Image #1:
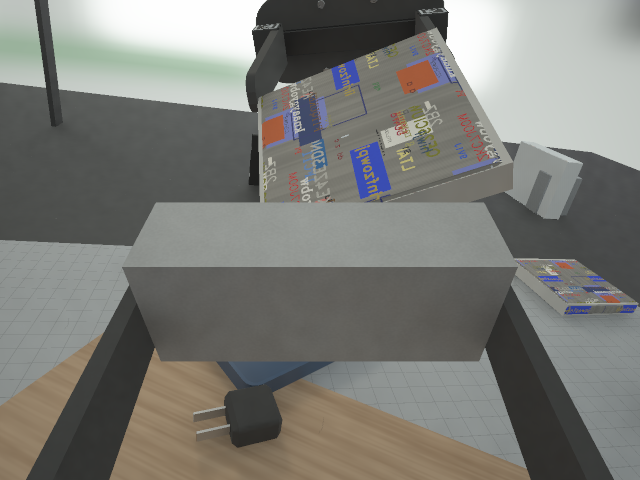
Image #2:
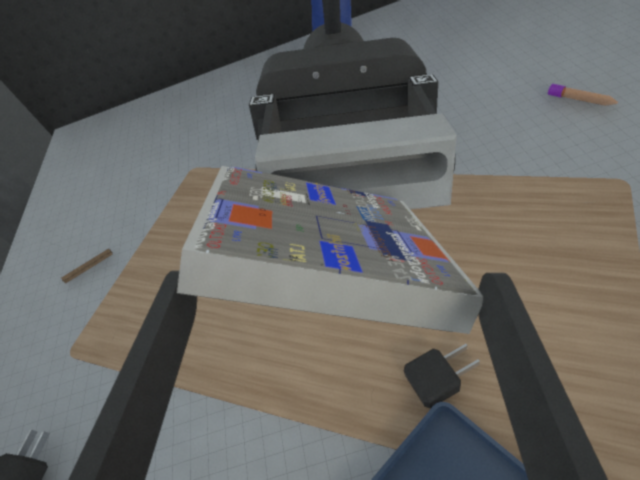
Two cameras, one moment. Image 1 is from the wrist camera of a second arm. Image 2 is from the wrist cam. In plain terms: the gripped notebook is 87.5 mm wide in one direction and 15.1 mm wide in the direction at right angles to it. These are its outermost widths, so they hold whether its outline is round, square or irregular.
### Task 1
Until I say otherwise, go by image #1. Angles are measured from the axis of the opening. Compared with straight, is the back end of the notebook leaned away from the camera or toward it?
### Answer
Toward the camera
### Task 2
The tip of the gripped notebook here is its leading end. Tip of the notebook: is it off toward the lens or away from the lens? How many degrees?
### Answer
Away from the lens, 13°
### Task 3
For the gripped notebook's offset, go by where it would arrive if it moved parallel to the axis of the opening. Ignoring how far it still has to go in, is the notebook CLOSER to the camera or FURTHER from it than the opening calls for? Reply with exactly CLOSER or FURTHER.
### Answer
FURTHER
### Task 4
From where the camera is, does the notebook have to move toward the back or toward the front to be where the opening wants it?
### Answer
front
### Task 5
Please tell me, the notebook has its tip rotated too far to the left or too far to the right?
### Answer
Too far to the right.
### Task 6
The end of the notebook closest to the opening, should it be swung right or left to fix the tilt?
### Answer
It should be swung left.
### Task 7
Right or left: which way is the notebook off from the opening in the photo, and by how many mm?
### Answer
Right, 21.0 mm
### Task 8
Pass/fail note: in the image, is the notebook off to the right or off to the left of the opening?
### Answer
Off to the right
